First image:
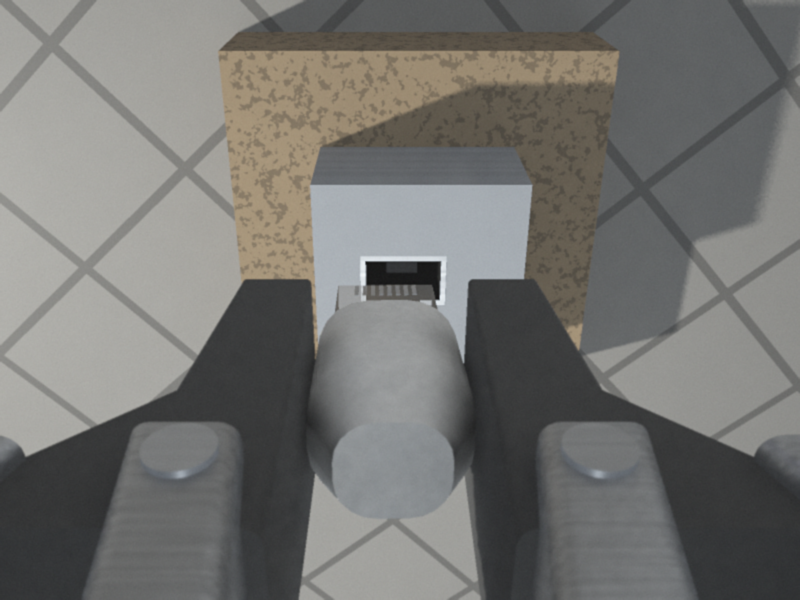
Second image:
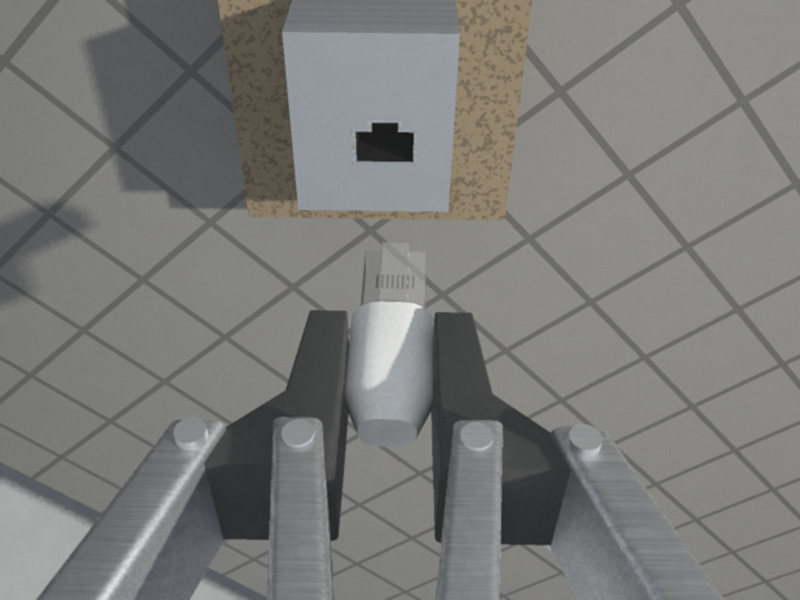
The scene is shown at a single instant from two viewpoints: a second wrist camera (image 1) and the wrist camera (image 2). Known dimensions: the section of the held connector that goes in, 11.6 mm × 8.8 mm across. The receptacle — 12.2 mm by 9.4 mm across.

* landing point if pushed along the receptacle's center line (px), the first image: (386, 226)
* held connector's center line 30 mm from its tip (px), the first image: (390, 424)
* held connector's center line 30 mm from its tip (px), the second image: (389, 393)

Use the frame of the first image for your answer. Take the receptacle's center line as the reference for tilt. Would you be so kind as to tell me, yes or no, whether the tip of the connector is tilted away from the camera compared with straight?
Yes
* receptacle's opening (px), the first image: (403, 281)
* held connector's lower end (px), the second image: (395, 261)

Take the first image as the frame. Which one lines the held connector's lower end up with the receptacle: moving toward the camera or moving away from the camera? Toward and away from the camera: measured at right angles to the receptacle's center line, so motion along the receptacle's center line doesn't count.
away

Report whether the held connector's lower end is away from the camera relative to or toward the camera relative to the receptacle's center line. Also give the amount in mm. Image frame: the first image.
toward, 9.5 mm
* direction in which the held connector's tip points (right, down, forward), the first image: [-0.02, -0.33, 0.94]

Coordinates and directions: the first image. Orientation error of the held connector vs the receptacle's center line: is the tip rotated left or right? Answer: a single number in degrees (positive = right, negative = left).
-1

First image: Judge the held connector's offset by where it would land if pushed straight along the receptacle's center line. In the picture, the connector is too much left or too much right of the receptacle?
Too much left

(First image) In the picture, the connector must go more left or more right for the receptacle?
More right
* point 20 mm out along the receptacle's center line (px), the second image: (382, 200)
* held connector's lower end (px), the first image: (385, 309)
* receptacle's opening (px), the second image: (384, 147)
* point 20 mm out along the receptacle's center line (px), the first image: (405, 345)
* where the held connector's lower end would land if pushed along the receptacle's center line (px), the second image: (397, 185)

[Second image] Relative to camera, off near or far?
Far

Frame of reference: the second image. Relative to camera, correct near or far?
Near

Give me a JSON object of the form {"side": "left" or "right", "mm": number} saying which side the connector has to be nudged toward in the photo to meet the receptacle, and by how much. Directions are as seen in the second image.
{"side": "left", "mm": 3.0}
